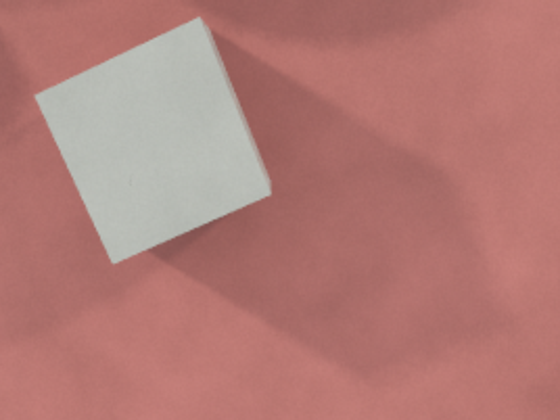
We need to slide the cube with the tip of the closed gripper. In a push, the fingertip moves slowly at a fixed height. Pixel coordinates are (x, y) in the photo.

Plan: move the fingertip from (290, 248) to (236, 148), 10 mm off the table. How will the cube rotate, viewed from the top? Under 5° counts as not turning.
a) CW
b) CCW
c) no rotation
b

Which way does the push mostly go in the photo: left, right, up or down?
up
